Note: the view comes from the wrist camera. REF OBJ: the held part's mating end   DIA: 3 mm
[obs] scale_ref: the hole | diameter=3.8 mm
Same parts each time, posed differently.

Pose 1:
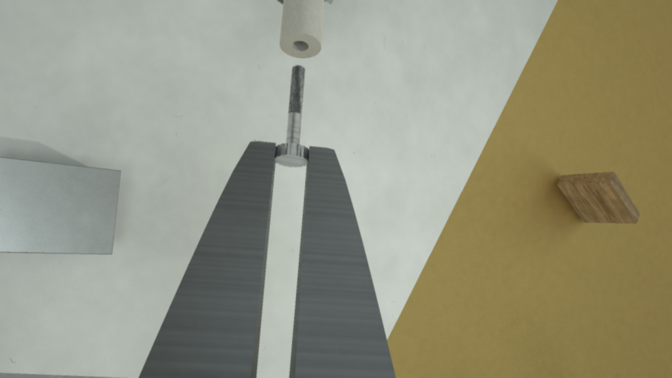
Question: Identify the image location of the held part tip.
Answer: (298, 68)

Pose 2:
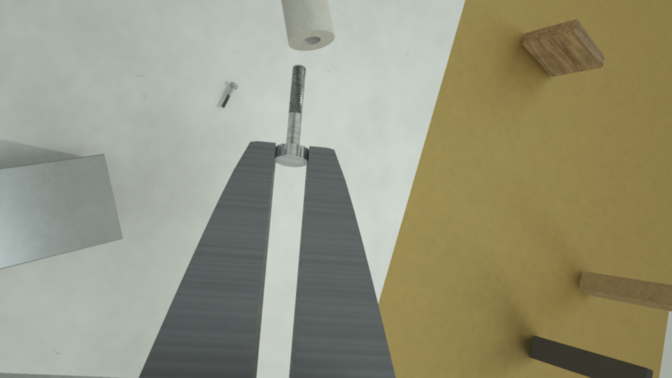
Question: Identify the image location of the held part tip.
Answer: (299, 67)

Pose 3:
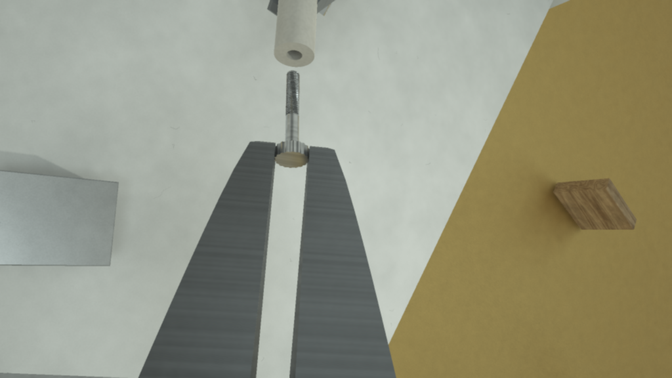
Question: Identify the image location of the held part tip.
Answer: (293, 74)

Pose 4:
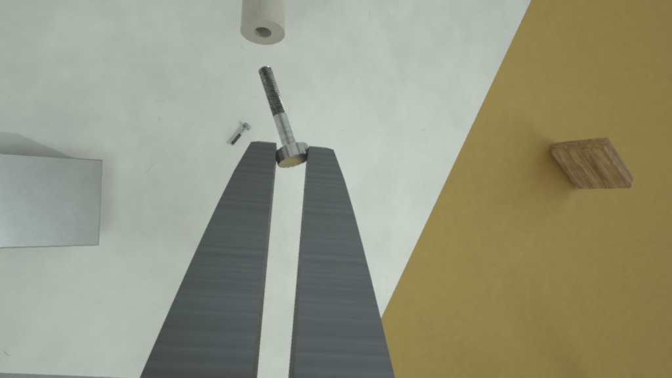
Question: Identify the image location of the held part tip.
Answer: (264, 69)

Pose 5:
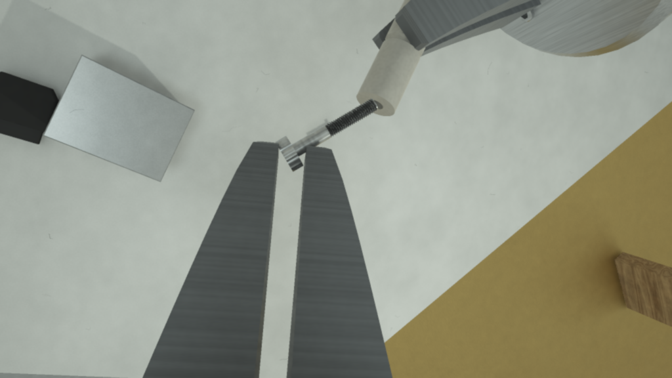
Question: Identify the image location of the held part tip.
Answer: (374, 104)

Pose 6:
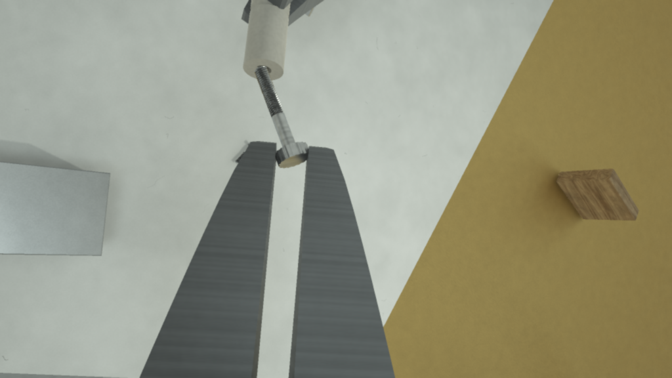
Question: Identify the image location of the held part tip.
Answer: (260, 69)

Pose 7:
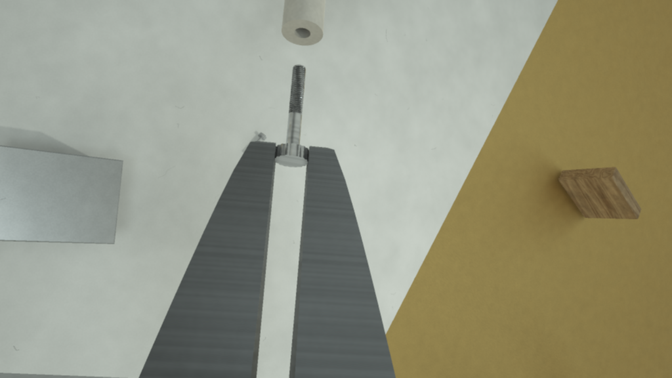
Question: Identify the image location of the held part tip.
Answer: (299, 67)

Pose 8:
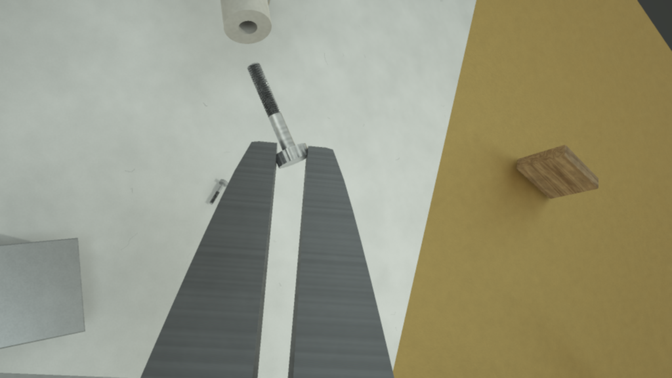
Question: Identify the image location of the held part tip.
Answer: (253, 65)
